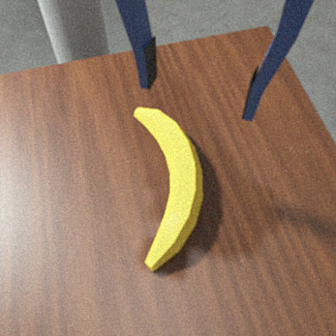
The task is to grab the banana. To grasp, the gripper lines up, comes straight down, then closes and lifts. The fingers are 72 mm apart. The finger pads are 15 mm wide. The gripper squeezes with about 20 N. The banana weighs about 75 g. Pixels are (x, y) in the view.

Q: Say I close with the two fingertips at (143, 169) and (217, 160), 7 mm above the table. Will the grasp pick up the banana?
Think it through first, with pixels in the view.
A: Way in: clear.
The fingers overlap it by 18 mm from their tips.
Width at the pads: 29 mm
Once gripped, the pads press on it head-on.
Weight: about 75 g
Center of mass: (175, 174), 15 mm horizontally from the middle of where it's gripped
The pads can hold that.
Answer: Yes
